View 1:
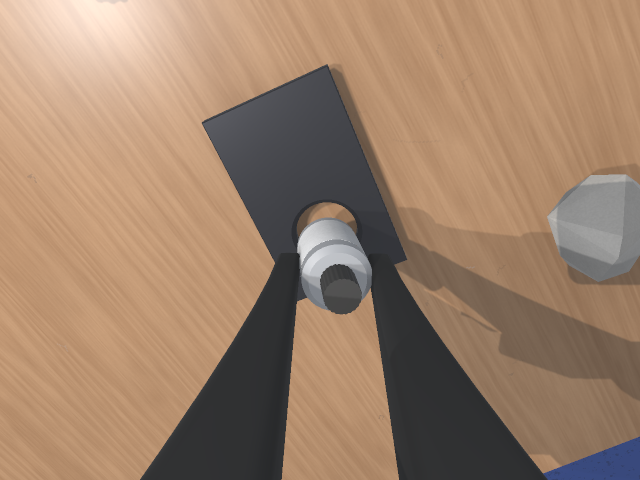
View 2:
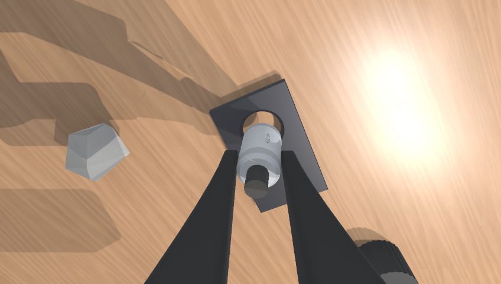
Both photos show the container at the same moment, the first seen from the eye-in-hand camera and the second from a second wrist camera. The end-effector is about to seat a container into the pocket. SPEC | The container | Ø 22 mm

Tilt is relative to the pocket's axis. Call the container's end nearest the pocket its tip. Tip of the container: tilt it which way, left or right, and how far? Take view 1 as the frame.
5° to the right
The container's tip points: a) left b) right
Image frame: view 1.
a
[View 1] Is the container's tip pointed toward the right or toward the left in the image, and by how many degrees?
Toward the left, 5°
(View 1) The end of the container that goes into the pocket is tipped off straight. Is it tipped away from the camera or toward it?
away
